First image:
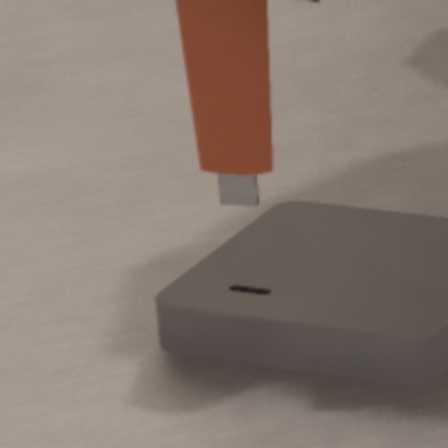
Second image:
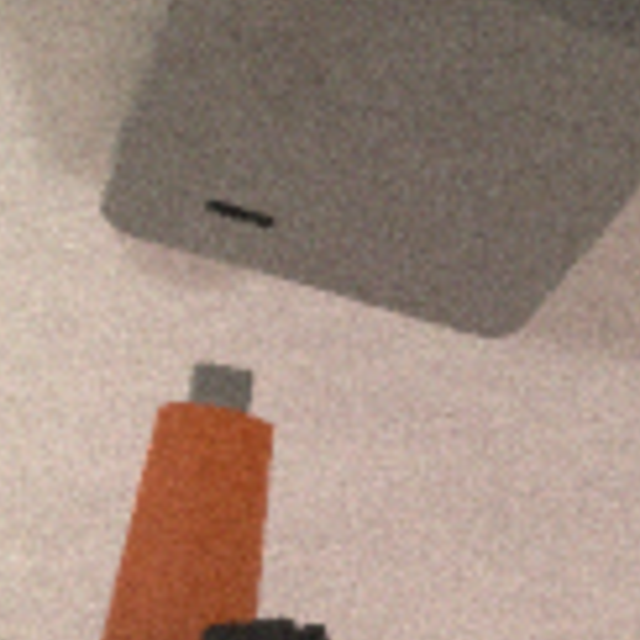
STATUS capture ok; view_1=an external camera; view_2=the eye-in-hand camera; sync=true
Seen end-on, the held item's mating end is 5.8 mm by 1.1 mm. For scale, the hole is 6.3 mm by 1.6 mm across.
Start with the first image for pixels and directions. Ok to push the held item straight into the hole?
Not yet. Roll the held item 10 deg clockwise, as seen from its rear end. Shift the held item 3.7 mm further from the camera. Then guide it straight in.
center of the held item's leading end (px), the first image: [239, 204]
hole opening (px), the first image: [250, 290]
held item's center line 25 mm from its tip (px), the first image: [224, 33]
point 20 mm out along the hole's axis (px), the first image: [238, 161]
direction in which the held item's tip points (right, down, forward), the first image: [0.02, 0.92, 0.39]
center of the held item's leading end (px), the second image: [224, 368]
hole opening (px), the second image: [240, 214]
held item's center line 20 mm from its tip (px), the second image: [191, 568]
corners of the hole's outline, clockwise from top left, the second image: [210, 200], [273, 218], [268, 227], [206, 210]
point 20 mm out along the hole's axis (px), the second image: [209, 394]
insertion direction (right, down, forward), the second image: [0.16, -0.88, 0.44]
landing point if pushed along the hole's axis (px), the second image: [245, 238]
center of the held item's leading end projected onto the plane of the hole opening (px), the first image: [248, 300]

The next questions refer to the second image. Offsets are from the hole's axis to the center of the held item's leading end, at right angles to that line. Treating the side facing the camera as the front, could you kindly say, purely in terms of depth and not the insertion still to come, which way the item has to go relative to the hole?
Toward the front

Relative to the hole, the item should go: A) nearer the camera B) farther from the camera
A

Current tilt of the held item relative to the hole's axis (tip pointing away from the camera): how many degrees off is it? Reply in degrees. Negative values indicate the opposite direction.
0

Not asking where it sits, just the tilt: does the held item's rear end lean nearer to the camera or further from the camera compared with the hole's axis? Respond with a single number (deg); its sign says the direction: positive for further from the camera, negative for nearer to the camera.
0
